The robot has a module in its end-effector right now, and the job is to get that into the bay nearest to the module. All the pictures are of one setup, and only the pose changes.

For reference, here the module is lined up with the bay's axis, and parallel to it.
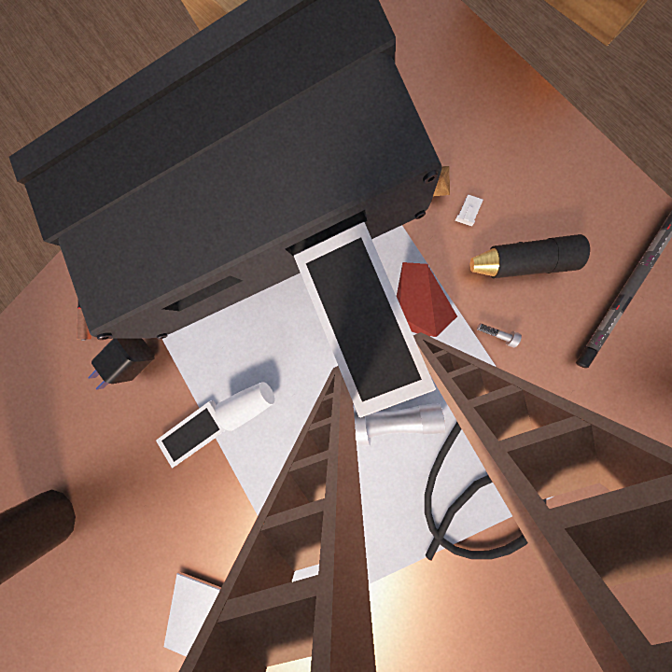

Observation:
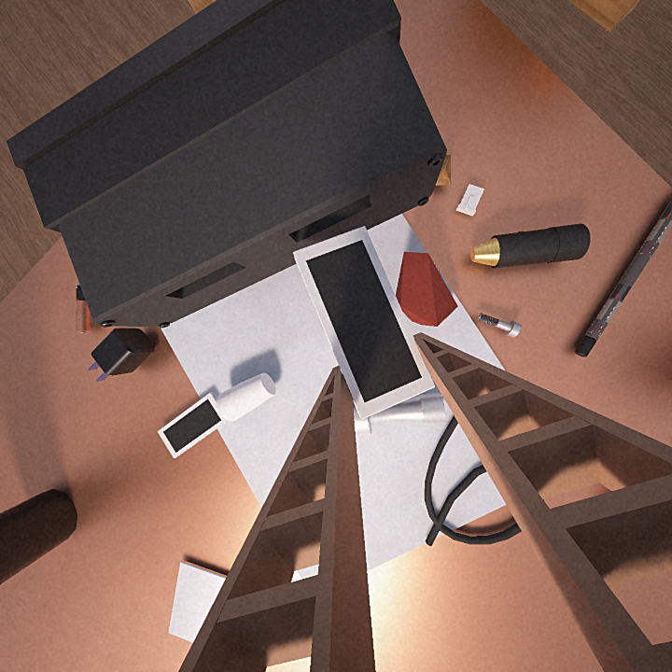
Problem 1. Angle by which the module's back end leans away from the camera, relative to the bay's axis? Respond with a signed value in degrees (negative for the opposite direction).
-2
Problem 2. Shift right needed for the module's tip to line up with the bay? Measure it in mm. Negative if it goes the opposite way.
4
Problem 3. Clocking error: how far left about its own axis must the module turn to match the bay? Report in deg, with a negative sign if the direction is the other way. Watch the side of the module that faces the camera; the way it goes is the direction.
15
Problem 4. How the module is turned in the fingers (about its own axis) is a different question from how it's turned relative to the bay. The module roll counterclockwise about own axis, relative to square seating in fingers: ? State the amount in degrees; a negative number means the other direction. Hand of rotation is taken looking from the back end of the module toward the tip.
-15
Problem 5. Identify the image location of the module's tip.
(328, 241)
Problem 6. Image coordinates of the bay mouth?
(330, 220)
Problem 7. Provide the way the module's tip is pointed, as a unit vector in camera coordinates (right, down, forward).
[-0.38, -0.92, 0.08]

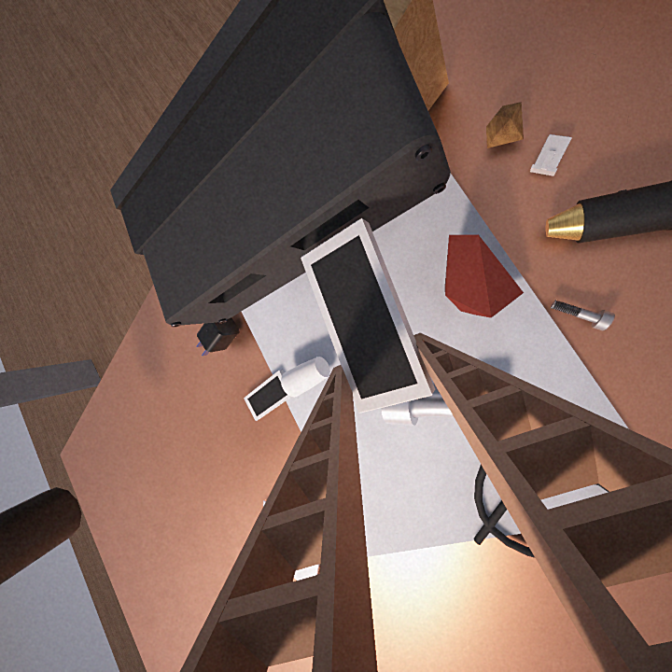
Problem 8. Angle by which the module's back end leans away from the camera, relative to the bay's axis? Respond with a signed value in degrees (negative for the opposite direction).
0
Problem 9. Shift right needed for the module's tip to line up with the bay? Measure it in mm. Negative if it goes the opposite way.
0
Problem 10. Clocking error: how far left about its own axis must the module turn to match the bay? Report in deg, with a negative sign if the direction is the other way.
0
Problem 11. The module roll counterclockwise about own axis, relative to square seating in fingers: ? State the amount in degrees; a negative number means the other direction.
20
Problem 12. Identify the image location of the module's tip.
(333, 240)
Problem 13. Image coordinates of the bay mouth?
(328, 227)
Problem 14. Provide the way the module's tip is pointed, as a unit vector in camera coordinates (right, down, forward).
[-0.35, -0.93, 0.08]

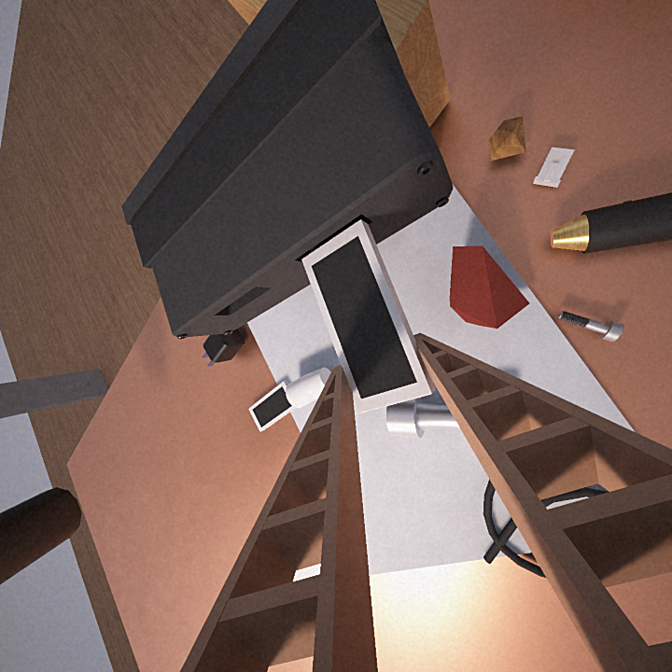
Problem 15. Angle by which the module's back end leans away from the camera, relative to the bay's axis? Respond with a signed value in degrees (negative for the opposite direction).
0
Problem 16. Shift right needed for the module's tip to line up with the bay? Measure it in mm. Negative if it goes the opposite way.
0
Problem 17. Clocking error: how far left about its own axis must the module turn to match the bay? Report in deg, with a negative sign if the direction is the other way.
0
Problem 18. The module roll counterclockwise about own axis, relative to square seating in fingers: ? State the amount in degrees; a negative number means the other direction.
20
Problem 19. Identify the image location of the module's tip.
(333, 241)
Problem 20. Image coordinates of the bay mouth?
(332, 241)
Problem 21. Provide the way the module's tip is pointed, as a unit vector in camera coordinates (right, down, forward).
[-0.35, -0.93, 0.12]

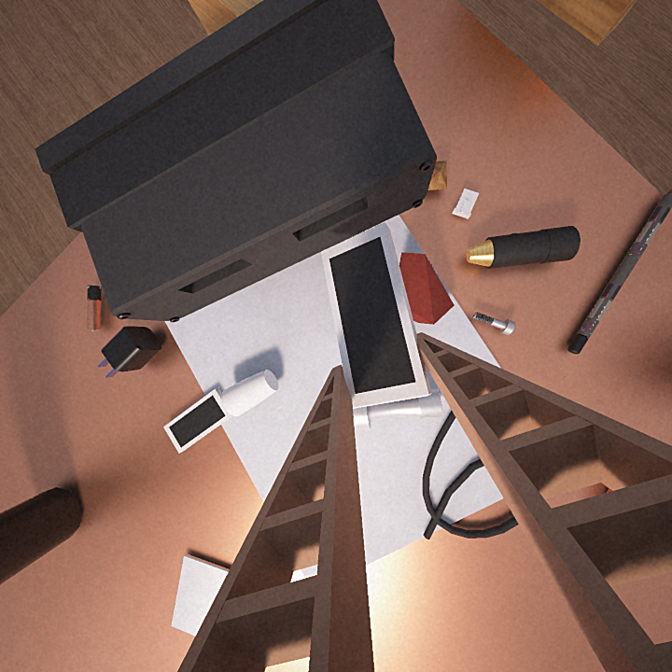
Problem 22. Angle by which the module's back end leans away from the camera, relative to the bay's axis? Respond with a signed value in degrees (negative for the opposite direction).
-11
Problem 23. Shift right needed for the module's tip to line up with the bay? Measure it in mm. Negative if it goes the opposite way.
-6
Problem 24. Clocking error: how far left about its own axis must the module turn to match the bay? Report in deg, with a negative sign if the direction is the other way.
-15
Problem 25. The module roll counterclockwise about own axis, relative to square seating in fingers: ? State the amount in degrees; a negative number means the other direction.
14
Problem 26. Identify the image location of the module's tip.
(354, 240)
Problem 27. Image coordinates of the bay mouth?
(330, 220)
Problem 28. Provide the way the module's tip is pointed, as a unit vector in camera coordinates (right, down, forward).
[-0.18, -0.96, 0.22]

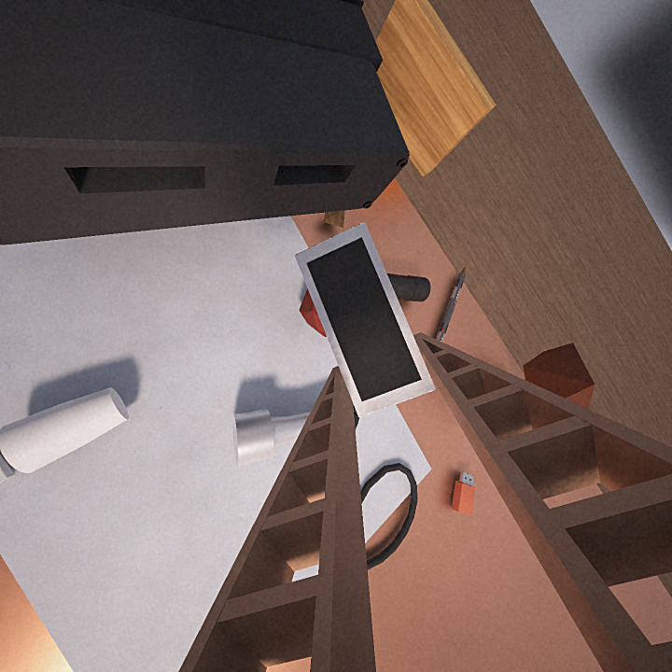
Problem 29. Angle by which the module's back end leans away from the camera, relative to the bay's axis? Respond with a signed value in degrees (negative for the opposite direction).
-2
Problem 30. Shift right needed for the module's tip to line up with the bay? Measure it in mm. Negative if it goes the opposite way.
4
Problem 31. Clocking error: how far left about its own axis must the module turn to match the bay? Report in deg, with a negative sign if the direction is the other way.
-37
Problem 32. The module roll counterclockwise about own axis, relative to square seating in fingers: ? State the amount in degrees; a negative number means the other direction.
0
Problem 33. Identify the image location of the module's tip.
(330, 241)
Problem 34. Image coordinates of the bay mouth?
(315, 174)
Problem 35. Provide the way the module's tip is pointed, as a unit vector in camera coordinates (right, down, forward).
[-0.37, -0.92, 0.08]

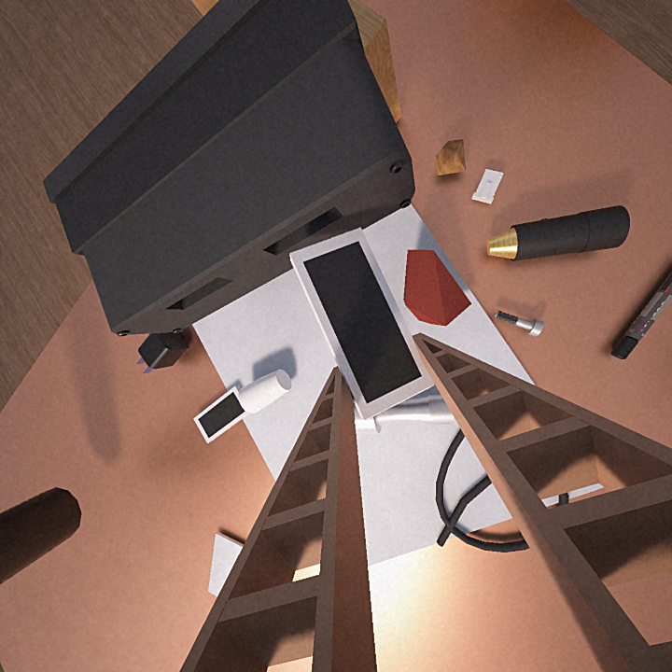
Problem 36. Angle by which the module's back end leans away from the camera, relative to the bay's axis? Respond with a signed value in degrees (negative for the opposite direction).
0
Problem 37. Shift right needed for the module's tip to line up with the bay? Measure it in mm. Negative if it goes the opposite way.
-7
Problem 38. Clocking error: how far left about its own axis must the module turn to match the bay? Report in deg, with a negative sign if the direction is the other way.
28
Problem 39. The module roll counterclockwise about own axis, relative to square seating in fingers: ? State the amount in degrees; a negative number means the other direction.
-19
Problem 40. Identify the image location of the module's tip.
(325, 243)
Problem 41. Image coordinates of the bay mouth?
(302, 233)
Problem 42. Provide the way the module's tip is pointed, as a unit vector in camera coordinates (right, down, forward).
[-0.41, -0.91, 0.07]

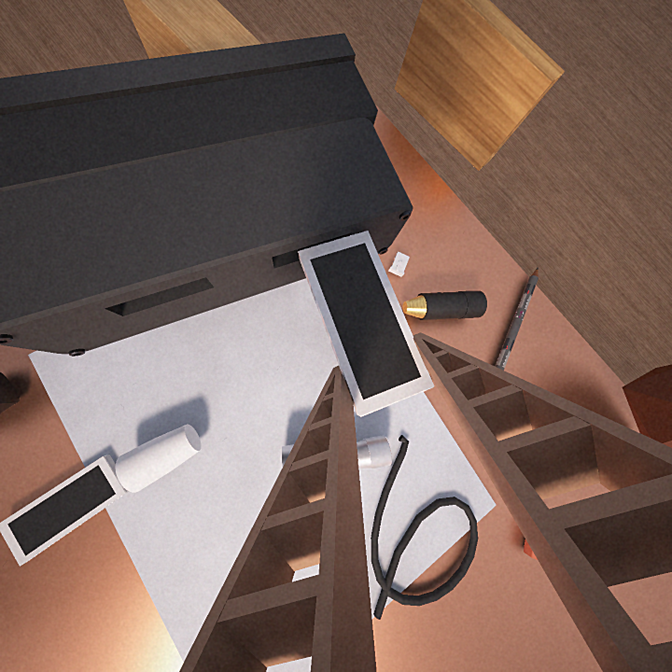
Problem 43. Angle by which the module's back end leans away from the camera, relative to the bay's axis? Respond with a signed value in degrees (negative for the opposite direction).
-3
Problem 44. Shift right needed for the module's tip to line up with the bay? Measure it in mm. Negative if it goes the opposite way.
-9
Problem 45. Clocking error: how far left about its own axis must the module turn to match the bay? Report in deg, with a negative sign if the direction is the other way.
-4
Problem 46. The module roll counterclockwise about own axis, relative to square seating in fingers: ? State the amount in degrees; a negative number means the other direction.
-18
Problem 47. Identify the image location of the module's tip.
(333, 244)
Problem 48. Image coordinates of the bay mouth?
(312, 250)
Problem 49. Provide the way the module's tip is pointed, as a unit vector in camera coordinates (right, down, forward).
[-0.35, -0.92, 0.17]
